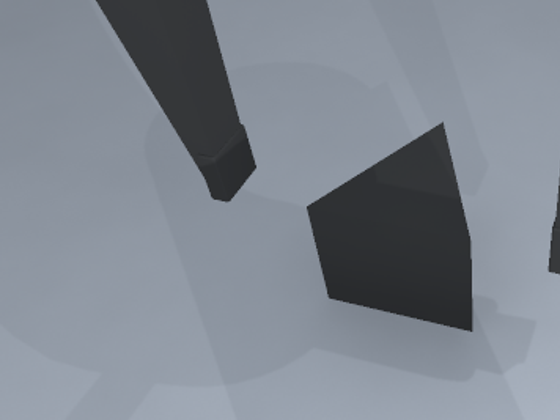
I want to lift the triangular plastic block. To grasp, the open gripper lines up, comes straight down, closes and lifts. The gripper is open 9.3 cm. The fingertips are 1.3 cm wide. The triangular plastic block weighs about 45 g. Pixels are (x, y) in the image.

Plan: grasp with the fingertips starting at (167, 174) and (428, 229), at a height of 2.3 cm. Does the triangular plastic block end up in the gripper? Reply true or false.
false
